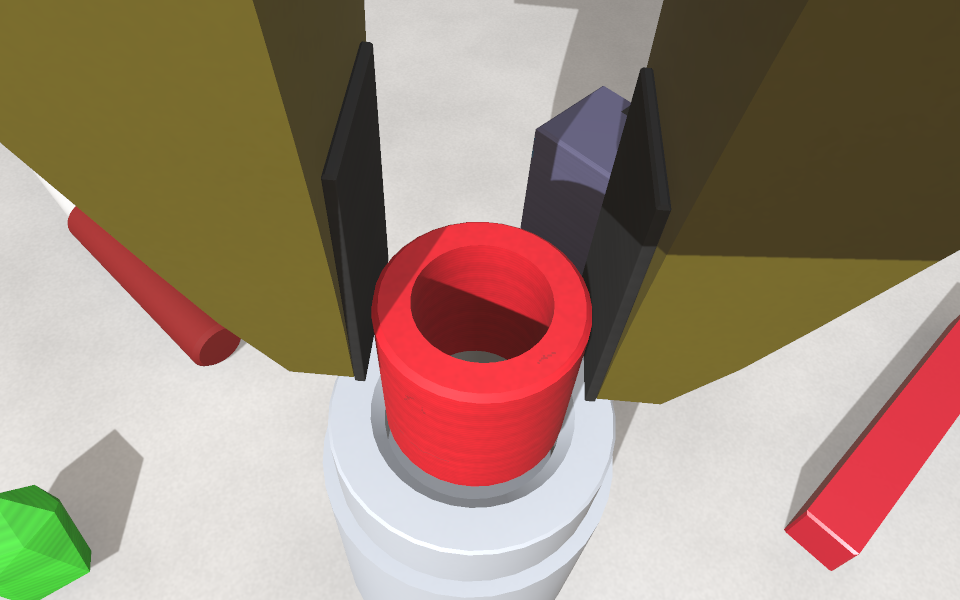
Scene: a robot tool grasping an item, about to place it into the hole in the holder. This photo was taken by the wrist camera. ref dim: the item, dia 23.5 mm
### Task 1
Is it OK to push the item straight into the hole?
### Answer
Yes. It's lined up and straight, so push it straight in.
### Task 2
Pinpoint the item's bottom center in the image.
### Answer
[475, 400]
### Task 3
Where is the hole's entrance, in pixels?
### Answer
[473, 407]
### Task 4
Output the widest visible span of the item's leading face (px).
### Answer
178
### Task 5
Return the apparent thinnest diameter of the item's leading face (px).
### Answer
159
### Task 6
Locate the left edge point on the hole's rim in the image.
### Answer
[385, 398]
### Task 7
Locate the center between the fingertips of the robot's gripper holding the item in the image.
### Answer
[480, 326]
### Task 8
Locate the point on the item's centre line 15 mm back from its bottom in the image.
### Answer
[479, 339]
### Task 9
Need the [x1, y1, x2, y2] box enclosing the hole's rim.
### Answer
[384, 334, 561, 493]
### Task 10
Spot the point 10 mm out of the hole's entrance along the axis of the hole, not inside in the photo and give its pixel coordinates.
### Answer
[477, 369]
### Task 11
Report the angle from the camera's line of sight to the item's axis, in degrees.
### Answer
27
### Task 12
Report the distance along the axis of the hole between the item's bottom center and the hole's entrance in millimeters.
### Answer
2.1 mm
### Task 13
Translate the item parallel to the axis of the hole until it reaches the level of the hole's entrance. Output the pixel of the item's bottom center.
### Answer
[474, 407]
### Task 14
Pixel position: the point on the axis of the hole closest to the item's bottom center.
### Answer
[474, 400]
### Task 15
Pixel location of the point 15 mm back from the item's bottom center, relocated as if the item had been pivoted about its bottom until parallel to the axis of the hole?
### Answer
[482, 337]
